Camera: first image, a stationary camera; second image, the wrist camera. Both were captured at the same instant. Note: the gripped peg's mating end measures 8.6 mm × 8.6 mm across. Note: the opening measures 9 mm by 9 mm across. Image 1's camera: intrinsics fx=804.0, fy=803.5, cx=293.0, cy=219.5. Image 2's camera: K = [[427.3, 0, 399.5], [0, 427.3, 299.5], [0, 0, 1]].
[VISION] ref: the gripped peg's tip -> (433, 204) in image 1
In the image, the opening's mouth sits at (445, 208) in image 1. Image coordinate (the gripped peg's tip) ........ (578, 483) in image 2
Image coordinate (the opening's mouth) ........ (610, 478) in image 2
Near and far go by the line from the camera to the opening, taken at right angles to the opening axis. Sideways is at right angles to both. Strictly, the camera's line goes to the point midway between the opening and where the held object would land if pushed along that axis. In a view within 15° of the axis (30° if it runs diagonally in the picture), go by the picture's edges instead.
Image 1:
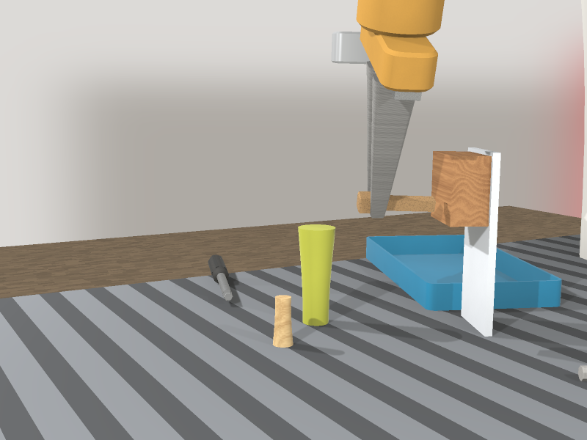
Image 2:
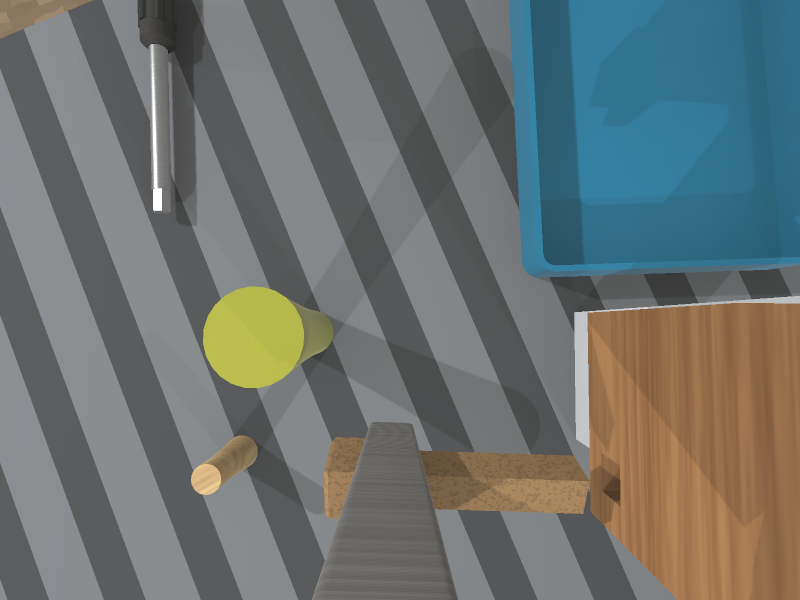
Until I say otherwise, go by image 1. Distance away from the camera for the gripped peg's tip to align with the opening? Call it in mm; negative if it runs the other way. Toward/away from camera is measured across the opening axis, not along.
0.5
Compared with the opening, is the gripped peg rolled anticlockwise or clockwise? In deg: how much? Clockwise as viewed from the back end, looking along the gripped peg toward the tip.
Clockwise, 20 deg
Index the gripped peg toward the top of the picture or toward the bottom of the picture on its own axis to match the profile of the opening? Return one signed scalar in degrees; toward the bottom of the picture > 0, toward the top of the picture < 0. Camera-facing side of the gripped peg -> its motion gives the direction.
-20
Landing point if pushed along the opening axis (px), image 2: (618, 484)
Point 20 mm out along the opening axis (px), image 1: (419, 209)
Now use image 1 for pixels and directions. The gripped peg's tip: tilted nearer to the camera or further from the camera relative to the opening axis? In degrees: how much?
Nearer, 1 deg
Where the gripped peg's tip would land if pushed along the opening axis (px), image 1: (445, 203)
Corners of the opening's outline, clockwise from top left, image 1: (444, 202), (447, 203), (447, 215), (443, 214)
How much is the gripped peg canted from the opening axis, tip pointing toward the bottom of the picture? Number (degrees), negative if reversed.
2
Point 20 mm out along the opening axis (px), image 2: (525, 477)
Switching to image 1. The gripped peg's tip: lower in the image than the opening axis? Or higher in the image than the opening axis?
Higher
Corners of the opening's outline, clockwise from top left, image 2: (601, 453), (619, 465), (620, 506), (602, 490)
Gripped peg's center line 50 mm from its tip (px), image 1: (366, 202)
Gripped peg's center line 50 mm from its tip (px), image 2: (357, 476)
